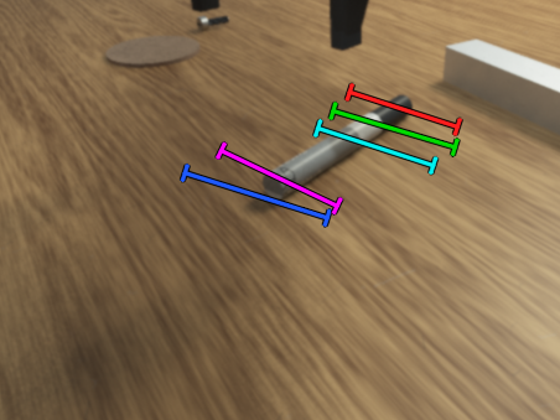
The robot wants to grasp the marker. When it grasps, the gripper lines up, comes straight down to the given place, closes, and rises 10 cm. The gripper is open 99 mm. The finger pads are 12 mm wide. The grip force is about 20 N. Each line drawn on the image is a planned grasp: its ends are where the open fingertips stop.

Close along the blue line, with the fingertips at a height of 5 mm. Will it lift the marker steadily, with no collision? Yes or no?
No
